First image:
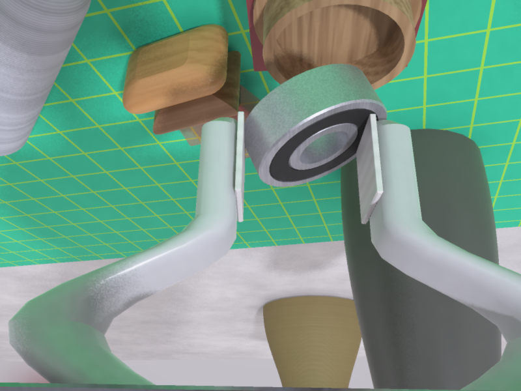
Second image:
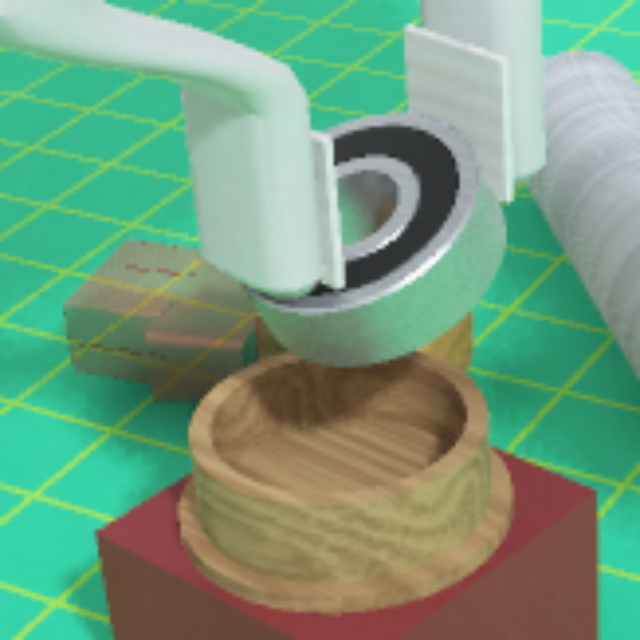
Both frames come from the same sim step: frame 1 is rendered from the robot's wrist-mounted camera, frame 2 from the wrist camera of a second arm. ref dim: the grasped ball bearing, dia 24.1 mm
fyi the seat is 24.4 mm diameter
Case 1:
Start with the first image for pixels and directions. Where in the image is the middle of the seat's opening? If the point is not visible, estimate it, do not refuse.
(337, 53)
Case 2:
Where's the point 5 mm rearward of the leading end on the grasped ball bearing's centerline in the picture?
(317, 135)
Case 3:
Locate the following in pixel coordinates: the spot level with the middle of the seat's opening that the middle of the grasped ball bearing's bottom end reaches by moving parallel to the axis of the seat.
(303, 51)
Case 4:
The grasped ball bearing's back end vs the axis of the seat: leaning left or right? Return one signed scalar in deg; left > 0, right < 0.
-24
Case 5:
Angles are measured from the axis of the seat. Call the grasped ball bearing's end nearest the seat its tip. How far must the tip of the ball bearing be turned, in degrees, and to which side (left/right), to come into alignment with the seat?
24 degrees, right
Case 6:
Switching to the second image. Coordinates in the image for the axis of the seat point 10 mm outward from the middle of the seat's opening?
(330, 327)
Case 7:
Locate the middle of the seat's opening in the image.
(338, 419)
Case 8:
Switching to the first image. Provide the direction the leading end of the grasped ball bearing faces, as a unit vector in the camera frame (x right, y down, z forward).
[-0.40, -0.83, 0.38]
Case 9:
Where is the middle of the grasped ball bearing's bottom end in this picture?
(304, 113)
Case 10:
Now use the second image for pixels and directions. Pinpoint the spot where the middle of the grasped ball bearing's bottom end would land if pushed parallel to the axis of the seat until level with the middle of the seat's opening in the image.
(392, 393)
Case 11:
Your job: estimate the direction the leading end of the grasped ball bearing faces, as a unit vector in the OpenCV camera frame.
[0.35, 0.59, 0.73]
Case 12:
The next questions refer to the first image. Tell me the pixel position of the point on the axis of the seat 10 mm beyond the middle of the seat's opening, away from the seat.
(340, 97)
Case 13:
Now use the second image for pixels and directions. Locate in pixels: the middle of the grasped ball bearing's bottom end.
(382, 264)
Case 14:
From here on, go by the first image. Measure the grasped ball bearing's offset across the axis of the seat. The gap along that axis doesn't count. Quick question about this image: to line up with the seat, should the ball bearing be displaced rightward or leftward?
It should be displaced rightward.
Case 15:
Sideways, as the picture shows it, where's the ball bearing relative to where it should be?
Too far left
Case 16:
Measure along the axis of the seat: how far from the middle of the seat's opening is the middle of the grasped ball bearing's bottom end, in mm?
13.9 mm
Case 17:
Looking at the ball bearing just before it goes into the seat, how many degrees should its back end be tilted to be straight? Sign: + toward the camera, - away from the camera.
+4°
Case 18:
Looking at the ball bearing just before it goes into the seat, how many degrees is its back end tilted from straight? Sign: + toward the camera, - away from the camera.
-4°
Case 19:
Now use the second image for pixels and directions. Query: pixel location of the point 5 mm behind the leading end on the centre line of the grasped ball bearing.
(362, 228)
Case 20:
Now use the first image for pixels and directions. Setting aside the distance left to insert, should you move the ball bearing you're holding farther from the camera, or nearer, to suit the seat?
Farther
